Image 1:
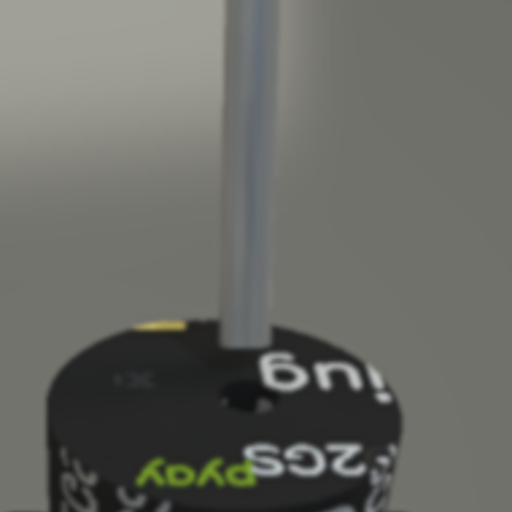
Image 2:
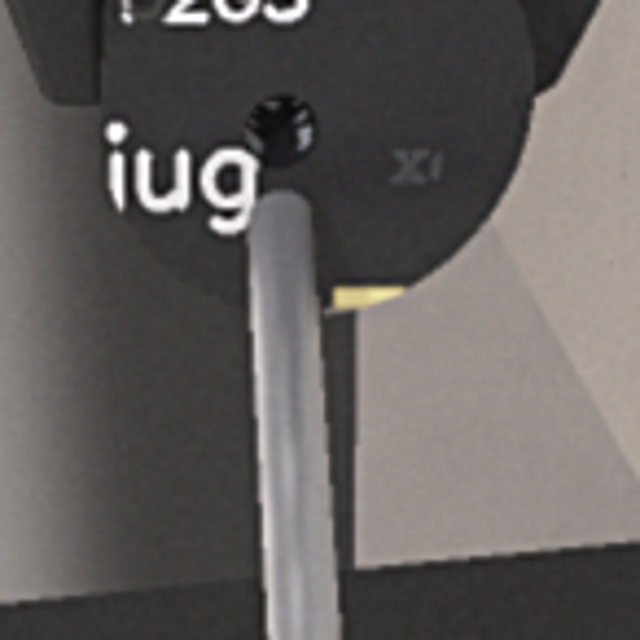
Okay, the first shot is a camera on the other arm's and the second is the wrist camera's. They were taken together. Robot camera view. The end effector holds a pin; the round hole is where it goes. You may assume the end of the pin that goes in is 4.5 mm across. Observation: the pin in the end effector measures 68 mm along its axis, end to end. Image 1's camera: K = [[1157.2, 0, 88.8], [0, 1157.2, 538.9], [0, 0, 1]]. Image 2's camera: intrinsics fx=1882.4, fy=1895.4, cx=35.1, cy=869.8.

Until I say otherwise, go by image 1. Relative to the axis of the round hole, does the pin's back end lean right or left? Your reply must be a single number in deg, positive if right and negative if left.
-4

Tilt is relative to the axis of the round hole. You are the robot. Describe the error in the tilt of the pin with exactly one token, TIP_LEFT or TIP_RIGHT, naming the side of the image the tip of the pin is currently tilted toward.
TIP_RIGHT

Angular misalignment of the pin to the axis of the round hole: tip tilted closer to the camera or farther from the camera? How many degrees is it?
Closer, 21°

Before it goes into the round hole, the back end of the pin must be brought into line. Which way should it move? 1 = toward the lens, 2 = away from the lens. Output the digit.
1

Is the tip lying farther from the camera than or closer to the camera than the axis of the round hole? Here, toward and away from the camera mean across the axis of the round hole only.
Farther

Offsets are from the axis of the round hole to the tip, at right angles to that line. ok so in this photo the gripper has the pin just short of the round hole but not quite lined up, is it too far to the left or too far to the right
too far to the left

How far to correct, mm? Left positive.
-1 mm
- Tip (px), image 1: (244, 344)
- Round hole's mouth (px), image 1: (249, 395)
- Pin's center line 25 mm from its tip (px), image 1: (251, 36)
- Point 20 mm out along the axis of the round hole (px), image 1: (272, 166)
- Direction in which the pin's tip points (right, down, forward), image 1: [0.02, 0.96, 0.29]
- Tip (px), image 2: (279, 215)
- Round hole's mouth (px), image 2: (280, 132)
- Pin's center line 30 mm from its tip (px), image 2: (300, 572)
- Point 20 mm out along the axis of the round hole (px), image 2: (298, 264)
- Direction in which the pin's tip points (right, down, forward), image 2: [0.01, -0.91, 0.42]
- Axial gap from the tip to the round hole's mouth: 2 mm
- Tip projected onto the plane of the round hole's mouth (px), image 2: (277, 202)
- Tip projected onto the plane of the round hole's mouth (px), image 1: (242, 366)
